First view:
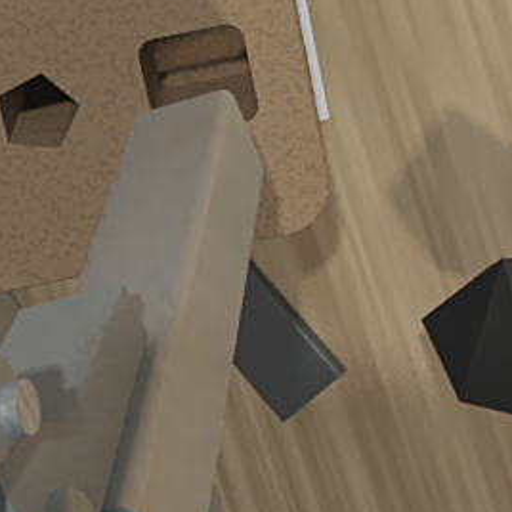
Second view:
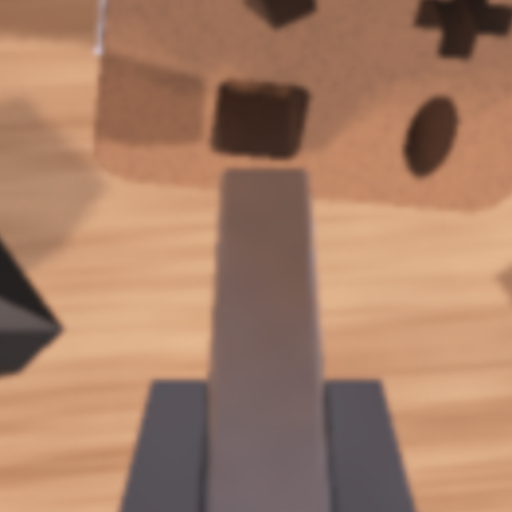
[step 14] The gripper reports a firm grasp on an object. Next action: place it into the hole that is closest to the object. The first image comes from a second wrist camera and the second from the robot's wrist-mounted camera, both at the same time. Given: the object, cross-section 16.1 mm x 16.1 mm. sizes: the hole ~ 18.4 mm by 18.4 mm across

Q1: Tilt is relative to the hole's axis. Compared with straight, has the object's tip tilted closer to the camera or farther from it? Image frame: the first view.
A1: Closer to the camera.
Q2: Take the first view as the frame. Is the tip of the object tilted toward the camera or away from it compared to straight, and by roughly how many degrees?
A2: Toward the camera, 5°
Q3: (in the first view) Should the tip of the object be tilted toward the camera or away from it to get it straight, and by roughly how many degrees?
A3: Away from the camera, 5°
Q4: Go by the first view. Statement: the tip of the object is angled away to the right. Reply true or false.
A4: true
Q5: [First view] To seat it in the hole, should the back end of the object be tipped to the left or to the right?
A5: right
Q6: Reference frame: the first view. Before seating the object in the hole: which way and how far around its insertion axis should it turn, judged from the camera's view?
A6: clockwise 9°
